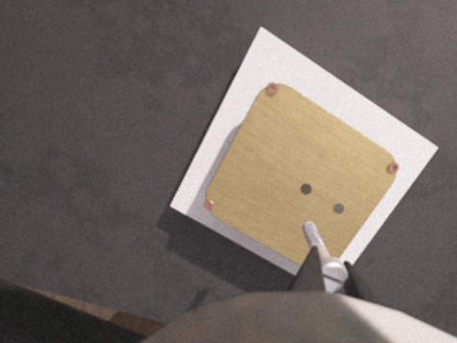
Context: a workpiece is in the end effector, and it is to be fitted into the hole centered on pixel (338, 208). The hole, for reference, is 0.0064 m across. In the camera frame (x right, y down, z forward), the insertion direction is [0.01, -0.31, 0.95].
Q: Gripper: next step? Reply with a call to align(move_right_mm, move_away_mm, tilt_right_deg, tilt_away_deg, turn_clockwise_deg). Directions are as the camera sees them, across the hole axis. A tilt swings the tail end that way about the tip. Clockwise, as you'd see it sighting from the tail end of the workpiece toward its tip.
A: align(16.6, 6.9, -8, -8, 0)
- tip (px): (308, 227)
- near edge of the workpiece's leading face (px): (307, 221)
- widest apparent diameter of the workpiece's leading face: 13 px
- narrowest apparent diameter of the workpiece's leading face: 11 px
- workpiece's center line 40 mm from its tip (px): (330, 276)
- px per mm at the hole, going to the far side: 1.7
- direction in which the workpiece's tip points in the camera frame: [-0.16, -0.40, 0.90]
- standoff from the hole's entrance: 41.0 mm
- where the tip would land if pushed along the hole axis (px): (307, 203)
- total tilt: 11°
